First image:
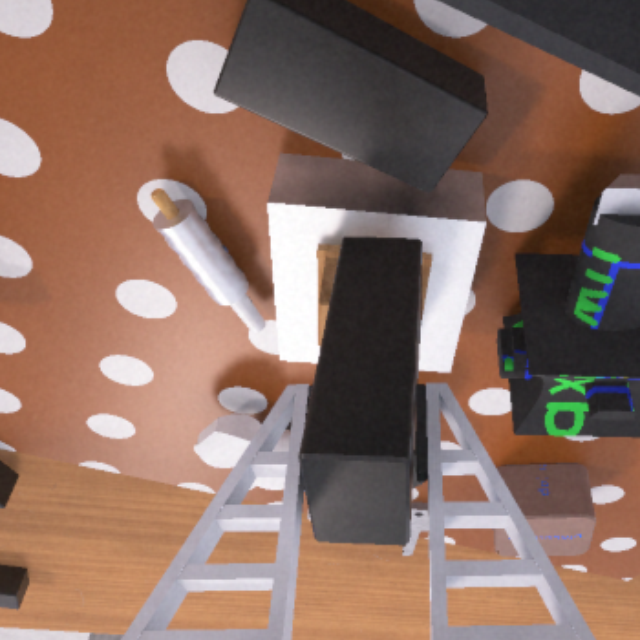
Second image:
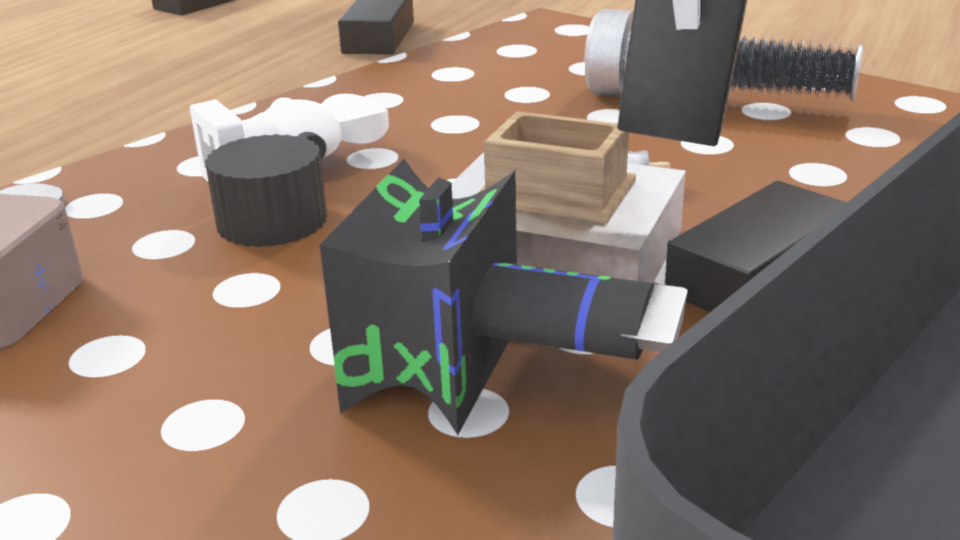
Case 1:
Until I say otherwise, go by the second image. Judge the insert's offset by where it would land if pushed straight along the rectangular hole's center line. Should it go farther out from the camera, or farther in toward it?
Farther out from the camera, 10 mm.
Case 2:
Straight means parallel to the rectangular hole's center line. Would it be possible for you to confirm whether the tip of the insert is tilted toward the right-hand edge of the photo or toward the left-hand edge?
It is tilted toward the left-hand edge.
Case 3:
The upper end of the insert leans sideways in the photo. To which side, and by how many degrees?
Right, 6°
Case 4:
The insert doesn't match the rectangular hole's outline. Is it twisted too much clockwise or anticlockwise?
anticlockwise
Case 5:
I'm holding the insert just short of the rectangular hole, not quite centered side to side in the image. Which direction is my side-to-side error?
Rightward.
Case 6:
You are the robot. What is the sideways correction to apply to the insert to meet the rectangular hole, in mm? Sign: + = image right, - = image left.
-27 mm
